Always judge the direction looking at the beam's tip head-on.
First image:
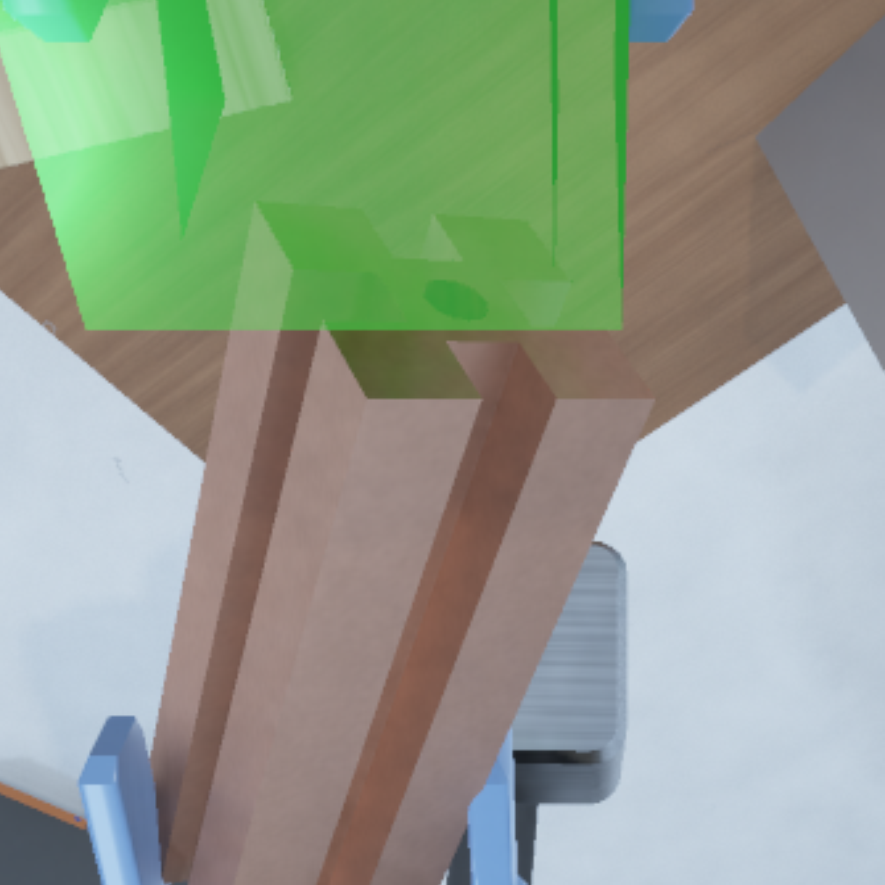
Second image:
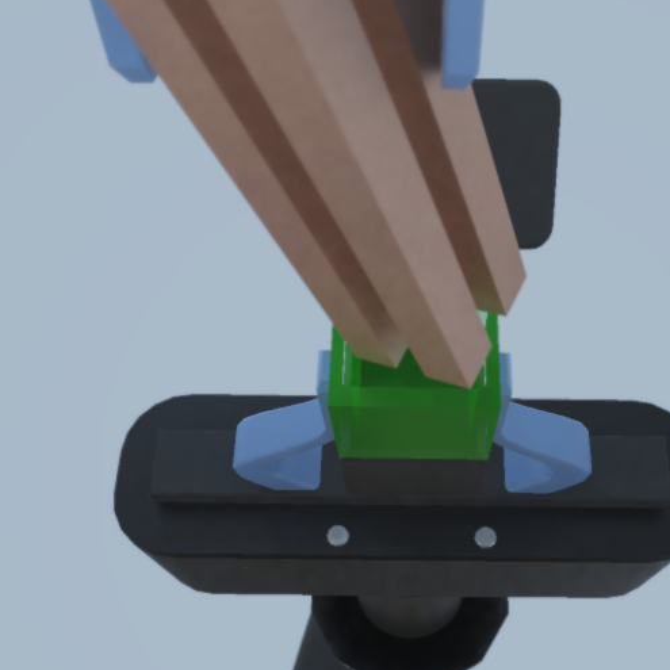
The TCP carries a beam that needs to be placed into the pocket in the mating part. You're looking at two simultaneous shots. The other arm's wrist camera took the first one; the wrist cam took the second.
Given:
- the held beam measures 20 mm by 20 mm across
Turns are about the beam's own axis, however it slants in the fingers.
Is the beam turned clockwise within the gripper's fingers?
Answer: No

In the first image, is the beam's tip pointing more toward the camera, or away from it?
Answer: Toward
